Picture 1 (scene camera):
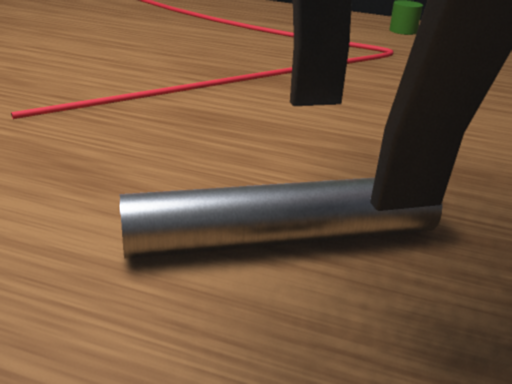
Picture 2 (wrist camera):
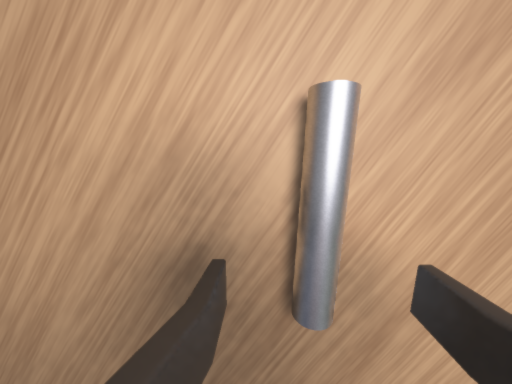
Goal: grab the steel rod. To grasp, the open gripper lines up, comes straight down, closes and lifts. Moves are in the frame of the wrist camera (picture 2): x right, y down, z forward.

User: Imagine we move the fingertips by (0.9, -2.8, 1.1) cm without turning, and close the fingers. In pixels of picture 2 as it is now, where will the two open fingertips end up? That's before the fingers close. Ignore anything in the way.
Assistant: (249, 214) and (415, 217)

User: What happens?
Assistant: The fingers miss it, and close on air.

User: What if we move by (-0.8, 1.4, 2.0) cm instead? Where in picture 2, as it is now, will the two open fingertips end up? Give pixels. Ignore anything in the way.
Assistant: (216, 293) and (368, 298)

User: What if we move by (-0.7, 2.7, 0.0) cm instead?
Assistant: (210, 348) and (397, 356)

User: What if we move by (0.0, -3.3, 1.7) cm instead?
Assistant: (231, 203) and (387, 206)

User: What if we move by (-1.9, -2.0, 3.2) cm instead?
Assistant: (200, 223) and (336, 226)

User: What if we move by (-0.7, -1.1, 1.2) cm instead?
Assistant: (215, 249) and (378, 253)

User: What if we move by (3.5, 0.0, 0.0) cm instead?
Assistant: (310, 283) and (500, 289)
